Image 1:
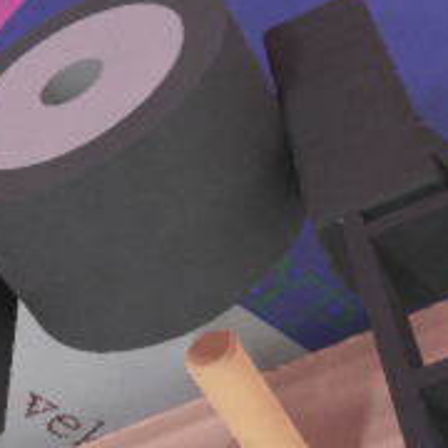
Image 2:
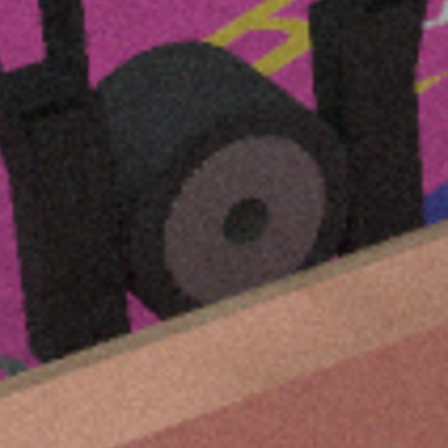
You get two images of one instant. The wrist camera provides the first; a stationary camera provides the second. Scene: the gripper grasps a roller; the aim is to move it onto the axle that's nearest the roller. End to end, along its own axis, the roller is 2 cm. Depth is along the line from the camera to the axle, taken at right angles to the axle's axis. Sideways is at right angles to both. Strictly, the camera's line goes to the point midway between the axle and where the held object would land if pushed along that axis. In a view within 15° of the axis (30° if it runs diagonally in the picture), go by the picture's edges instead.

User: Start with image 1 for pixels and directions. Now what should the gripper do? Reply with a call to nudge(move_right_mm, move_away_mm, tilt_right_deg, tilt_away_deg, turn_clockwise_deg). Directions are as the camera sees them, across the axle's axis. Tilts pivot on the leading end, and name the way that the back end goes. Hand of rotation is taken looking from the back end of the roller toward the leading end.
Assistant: nudge(-3.5, 2.4, 0, 0, 0)
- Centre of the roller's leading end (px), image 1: (170, 232)
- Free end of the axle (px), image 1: (208, 348)
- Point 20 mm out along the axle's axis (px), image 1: (122, 222)
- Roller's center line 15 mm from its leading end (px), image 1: (98, 123)
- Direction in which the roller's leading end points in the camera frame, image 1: [0.47, 0.75, 0.47]
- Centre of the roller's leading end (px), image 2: (246, 222)
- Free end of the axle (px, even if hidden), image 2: (292, 302)
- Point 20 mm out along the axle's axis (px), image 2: (207, 232)
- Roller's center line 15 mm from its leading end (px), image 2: (185, 173)
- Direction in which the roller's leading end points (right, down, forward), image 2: [0.47, 0.34, -0.82]
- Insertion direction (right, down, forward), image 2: [0.47, 0.34, -0.82]
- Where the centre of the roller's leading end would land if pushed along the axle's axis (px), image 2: (320, 283)
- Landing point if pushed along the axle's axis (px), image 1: (242, 342)
